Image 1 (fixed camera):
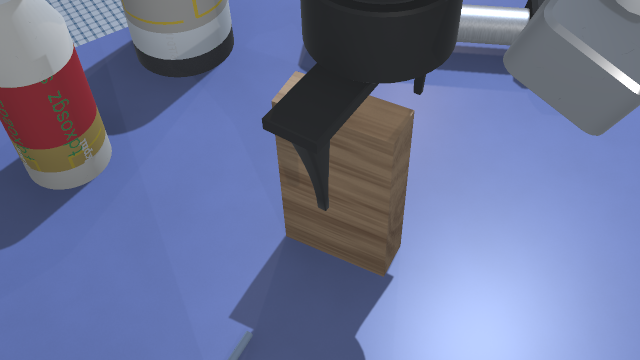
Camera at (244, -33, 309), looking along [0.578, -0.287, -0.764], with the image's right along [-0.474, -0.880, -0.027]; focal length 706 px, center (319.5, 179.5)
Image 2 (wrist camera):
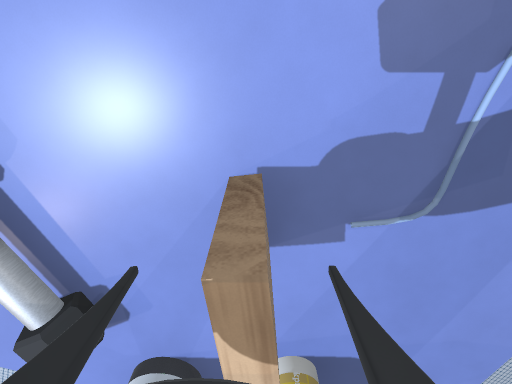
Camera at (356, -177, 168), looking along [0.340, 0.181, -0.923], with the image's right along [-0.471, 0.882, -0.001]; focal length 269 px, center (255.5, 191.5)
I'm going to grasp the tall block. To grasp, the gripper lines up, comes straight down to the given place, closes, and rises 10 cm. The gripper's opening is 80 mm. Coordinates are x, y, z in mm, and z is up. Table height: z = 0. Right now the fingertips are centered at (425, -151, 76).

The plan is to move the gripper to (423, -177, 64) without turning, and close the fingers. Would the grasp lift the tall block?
No
